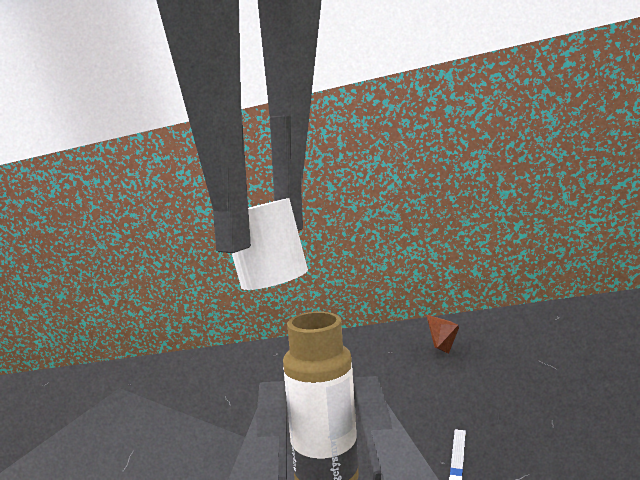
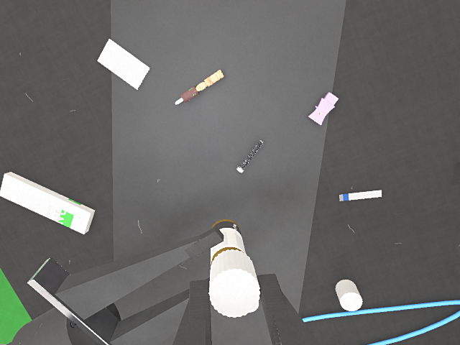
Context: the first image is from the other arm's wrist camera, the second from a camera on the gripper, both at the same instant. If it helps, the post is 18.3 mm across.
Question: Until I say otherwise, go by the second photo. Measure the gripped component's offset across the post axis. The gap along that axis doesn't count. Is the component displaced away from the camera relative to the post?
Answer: No

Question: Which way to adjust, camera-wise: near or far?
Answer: Far.

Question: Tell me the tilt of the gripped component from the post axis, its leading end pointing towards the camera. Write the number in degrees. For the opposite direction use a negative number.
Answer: -10

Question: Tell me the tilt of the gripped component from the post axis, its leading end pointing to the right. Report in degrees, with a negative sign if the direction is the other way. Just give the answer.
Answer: +1

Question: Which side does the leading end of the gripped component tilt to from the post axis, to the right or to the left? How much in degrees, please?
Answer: 1° right
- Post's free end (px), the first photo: [314, 320]
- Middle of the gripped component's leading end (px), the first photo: [274, 278]
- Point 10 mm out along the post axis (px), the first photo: [311, 292]
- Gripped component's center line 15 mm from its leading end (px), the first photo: [263, 236]
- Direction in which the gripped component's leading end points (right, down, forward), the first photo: [0.25, 0.96, 0.13]
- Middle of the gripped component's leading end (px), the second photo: [232, 270]
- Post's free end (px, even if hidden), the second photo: [231, 278]
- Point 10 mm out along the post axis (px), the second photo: [232, 288]
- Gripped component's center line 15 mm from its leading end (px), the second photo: [233, 282]
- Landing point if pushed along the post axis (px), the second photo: [230, 256]
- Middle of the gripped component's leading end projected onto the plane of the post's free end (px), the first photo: [278, 316]
